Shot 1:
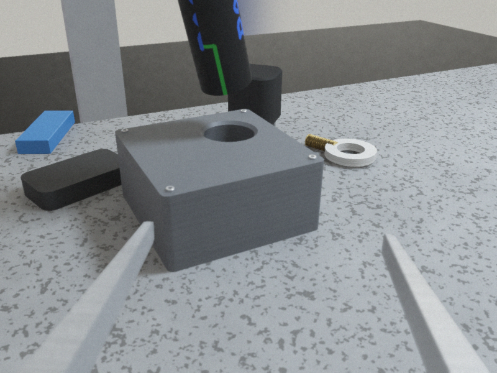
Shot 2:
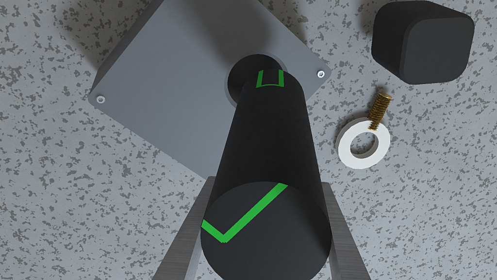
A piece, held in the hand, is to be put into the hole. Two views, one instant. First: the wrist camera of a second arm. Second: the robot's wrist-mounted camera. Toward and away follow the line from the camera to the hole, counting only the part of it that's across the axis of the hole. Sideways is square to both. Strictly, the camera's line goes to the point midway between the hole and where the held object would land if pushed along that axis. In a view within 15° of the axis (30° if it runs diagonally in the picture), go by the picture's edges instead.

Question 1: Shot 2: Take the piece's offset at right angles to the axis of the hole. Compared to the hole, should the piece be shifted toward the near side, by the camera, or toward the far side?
Toward the far side, 1.1 mm.

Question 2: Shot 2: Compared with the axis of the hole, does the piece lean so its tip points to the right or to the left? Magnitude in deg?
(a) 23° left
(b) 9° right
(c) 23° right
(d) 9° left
b

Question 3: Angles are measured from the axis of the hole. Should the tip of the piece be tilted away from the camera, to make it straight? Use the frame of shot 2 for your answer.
No

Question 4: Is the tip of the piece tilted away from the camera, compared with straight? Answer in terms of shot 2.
Yes
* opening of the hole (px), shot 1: [229, 130]
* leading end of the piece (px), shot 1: [226, 82]
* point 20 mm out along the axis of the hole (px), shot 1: [228, 98]
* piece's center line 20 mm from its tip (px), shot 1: [219, 50]
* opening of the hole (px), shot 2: [257, 83]
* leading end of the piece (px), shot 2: [272, 101]
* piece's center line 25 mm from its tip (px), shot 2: [271, 118]
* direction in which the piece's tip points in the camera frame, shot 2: [0.06, -0.36, 0.93]
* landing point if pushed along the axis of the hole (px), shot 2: [259, 80]
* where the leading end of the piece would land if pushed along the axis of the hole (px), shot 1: [226, 129]

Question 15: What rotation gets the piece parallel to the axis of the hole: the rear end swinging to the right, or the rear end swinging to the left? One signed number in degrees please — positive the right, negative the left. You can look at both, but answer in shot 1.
11
